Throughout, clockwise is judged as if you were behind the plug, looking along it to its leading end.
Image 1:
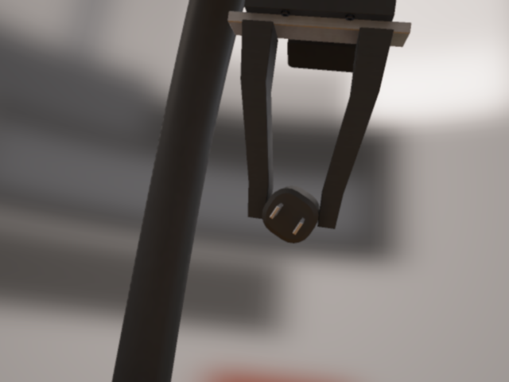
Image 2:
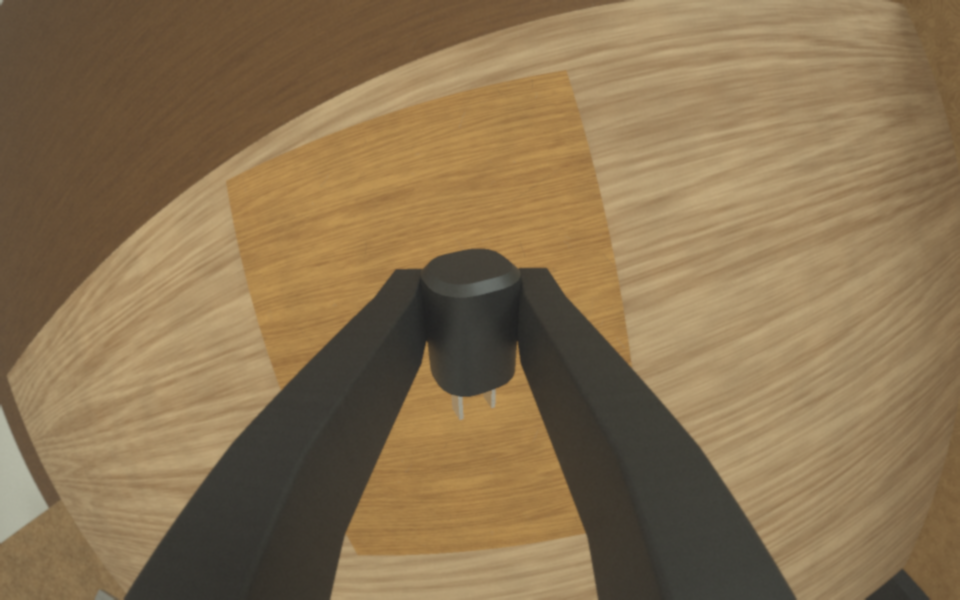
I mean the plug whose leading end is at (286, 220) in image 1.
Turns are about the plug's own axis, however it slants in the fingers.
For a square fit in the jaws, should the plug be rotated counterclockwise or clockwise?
Clockwise
